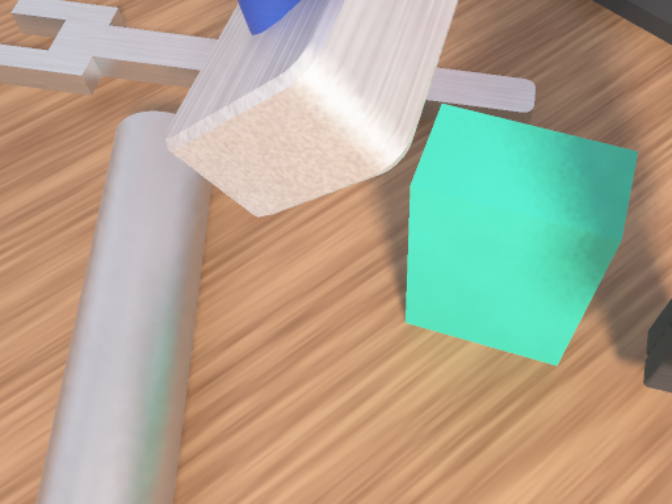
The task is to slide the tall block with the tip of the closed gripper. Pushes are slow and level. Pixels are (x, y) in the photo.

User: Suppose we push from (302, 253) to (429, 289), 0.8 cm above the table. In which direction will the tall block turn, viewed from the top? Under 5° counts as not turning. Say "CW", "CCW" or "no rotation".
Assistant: no rotation
